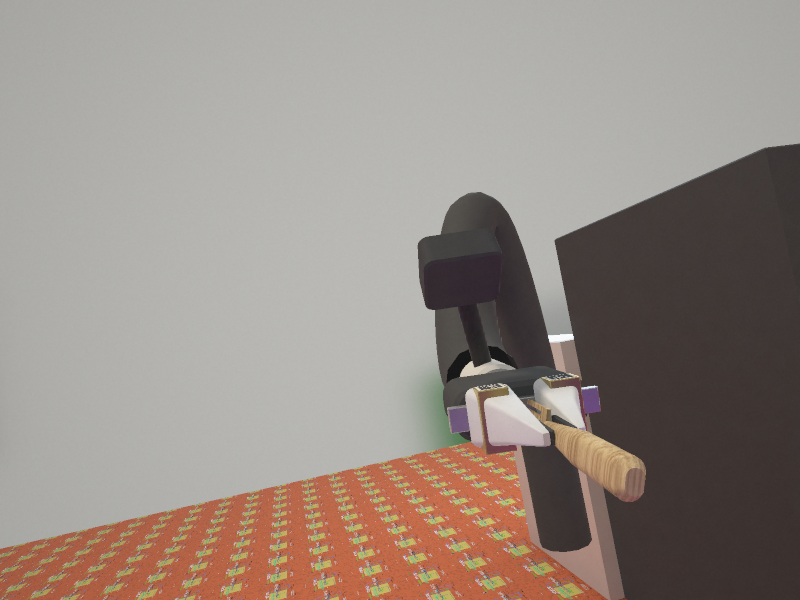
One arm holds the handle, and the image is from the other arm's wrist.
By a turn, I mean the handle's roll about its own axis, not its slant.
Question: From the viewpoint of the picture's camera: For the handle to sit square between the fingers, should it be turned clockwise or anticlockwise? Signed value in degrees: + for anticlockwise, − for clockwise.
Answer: 15.1
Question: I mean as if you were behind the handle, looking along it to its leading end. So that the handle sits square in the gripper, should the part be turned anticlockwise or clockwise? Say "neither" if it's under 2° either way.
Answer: clockwise
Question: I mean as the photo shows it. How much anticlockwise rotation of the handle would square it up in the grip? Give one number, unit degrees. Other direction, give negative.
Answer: 15.1
